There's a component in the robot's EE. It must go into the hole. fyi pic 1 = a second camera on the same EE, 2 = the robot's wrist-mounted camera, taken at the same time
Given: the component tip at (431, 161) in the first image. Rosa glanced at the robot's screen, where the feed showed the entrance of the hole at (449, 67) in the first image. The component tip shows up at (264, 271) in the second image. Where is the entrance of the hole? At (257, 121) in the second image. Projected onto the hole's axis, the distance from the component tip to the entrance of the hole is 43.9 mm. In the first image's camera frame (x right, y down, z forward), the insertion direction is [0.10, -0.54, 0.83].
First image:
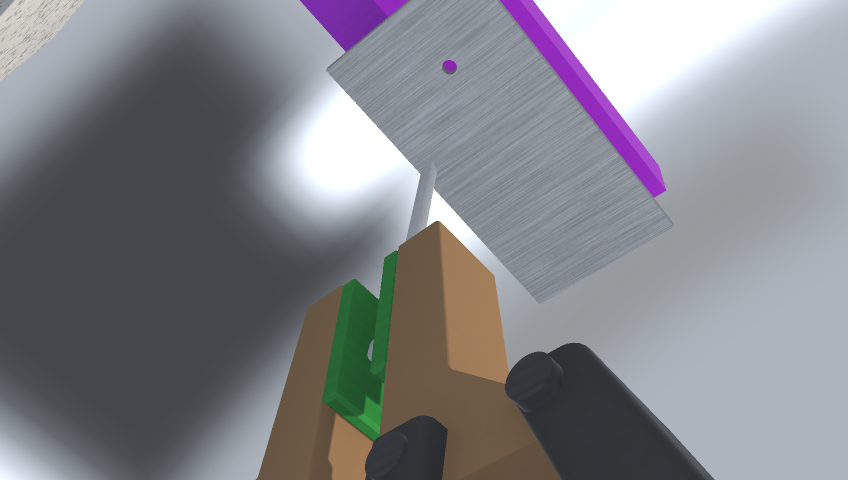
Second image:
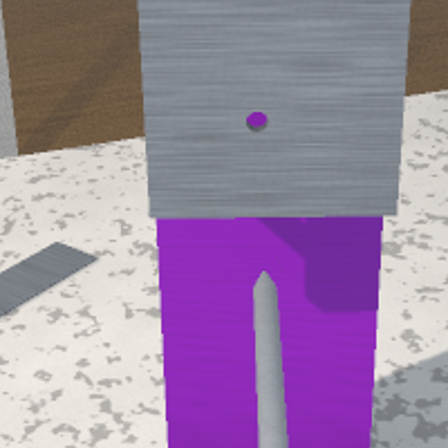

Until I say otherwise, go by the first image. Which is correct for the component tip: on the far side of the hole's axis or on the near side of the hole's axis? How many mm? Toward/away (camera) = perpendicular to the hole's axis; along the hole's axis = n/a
0 mm
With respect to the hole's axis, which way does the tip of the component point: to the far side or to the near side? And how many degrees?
0°
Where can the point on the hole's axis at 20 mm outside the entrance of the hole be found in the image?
(441, 104)
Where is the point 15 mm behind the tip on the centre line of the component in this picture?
(422, 205)
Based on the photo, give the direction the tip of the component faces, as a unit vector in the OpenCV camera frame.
[0.10, -0.54, 0.83]
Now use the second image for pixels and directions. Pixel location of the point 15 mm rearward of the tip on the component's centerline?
(268, 348)
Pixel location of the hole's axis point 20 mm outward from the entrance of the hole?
(260, 180)
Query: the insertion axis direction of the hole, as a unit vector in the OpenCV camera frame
[-0.02, -0.46, 0.89]
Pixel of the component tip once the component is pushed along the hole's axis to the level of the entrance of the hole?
(255, 121)
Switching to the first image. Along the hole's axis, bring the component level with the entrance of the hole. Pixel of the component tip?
(450, 67)
